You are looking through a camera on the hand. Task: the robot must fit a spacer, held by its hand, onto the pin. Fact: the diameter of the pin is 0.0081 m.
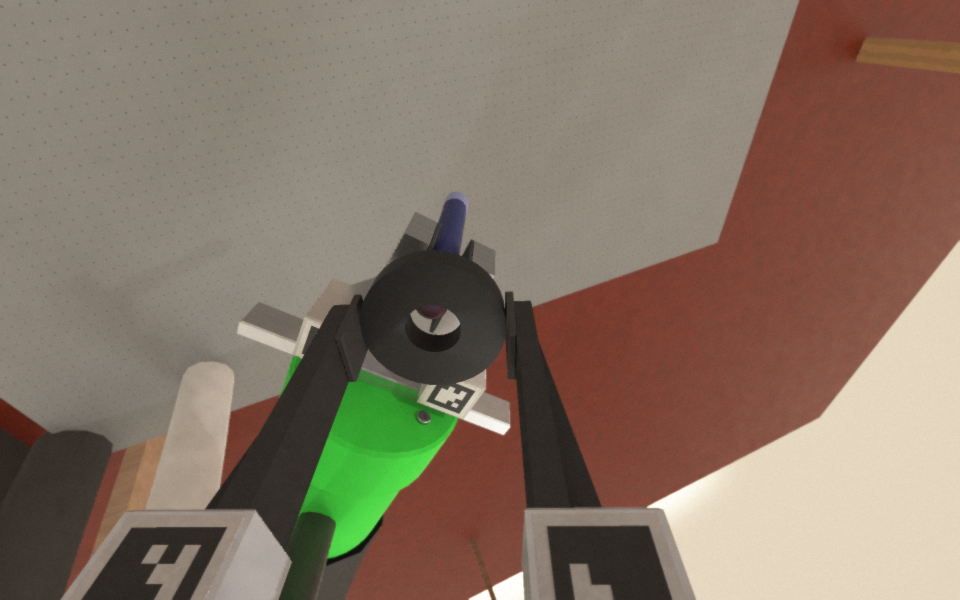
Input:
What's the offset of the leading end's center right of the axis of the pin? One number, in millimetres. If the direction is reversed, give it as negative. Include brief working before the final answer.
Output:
Leading end at (436, 313), pin at (430, 308)
Gap along the axis ≈ 0.7 mm
Pushed straight on, it lands at (436, 311)
Its miss has a component of 6.9 px right
Scale that way ≈ 4.14 px/mm
Offset = 6.9 / 4.14 = 1.7 mm
Answer: 1.7
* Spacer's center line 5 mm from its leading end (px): (434, 324)
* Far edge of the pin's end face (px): (428, 317)
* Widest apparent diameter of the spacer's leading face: 137 px
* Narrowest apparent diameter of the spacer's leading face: 115 px
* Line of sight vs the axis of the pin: 32°
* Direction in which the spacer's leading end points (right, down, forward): [0.02, -0.50, 0.87]
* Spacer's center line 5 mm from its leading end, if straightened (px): (434, 324)
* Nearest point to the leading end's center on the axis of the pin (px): (430, 309)
